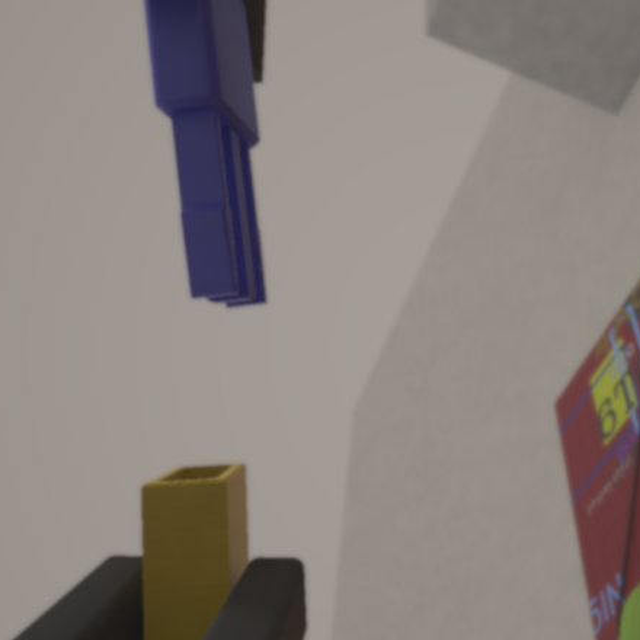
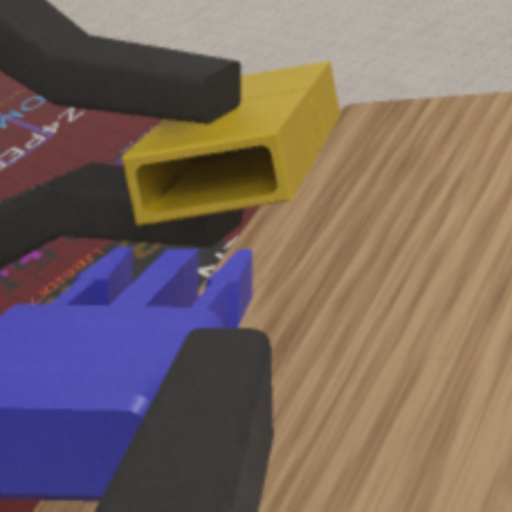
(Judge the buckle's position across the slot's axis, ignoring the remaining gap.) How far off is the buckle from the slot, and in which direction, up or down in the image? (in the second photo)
4.3 mm down
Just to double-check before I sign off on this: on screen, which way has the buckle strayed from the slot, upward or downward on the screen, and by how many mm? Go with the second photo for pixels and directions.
Downward, 4.3 mm
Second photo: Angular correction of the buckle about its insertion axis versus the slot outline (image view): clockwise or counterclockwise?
counterclockwise
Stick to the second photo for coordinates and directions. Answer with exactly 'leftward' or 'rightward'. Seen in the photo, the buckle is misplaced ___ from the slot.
rightward
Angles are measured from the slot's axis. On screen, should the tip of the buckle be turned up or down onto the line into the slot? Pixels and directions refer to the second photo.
up
